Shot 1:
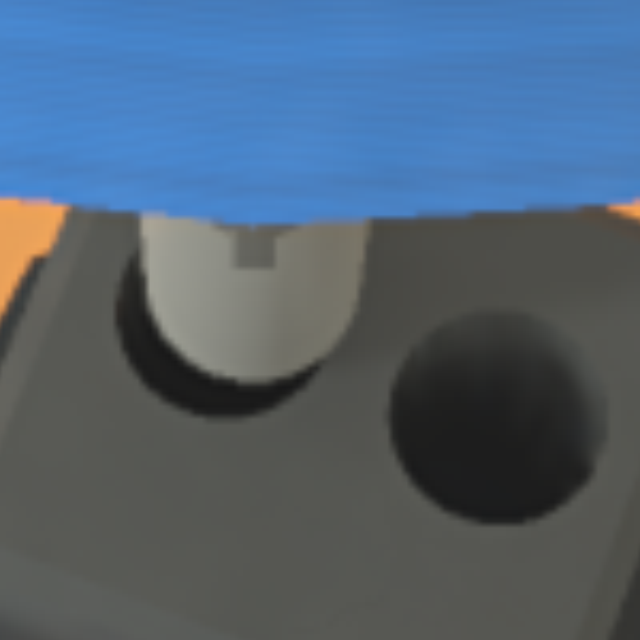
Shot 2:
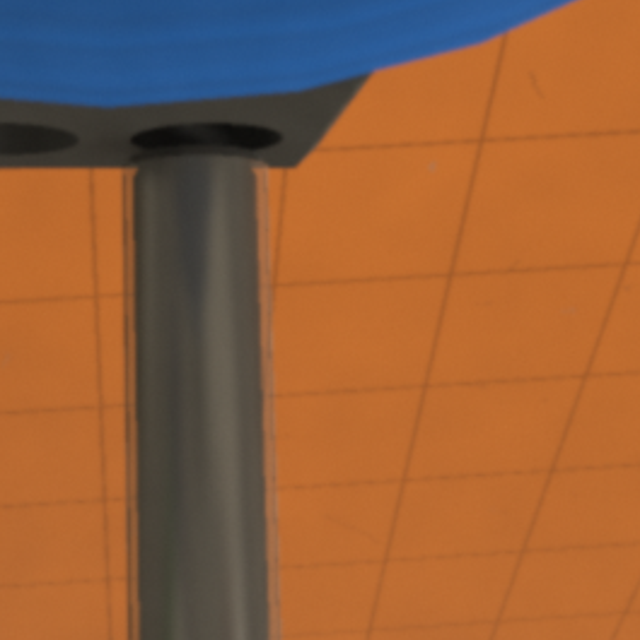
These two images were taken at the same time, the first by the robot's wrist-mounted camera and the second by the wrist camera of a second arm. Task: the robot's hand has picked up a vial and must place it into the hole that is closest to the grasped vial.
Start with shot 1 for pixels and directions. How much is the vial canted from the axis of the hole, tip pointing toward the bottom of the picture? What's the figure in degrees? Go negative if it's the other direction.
+1

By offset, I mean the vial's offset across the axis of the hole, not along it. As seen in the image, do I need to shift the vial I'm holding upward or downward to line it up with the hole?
downward

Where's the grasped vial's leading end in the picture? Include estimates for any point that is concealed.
(253, 280)

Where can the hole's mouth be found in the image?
(225, 311)

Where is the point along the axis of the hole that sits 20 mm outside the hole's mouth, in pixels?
(227, 230)

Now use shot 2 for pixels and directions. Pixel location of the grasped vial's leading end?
(194, 158)

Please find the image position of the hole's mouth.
(206, 139)

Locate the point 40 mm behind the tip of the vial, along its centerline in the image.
(203, 611)

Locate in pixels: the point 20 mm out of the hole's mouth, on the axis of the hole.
(209, 363)

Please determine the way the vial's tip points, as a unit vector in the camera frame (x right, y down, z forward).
[-0.01, -0.99, 0.15]

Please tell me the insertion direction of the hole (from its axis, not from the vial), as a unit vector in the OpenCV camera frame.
[0.00, -0.99, 0.16]

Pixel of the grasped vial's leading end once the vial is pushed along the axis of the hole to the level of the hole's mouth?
(193, 144)

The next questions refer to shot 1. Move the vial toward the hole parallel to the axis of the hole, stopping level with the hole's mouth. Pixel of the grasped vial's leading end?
(252, 285)
